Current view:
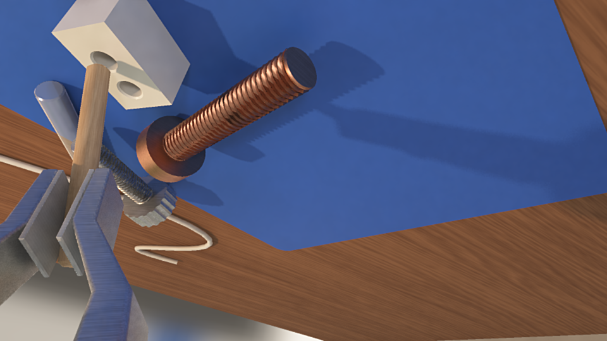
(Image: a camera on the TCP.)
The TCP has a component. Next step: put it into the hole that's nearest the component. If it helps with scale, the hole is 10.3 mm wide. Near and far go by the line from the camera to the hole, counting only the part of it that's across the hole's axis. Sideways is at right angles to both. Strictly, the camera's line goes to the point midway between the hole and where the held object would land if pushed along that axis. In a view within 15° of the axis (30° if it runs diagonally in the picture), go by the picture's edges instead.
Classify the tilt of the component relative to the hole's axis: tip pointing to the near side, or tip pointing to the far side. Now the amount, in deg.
2° to the near side

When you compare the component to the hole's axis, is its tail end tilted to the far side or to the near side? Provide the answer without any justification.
far side

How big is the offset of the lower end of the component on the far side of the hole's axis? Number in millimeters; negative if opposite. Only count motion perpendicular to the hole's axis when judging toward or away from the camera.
-0.4
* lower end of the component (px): (99, 67)
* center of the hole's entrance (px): (104, 62)
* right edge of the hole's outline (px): (116, 69)
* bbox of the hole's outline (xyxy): [92, 52, 116, 71]
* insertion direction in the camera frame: [0.16, -0.83, 0.53]
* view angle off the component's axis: 59°
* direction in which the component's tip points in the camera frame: [-0.06, -0.94, 0.33]
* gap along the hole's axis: 4.2 mm
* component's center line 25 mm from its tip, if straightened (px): (70, 112)
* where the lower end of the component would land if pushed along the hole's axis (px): (103, 60)
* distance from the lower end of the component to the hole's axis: 0.7 mm
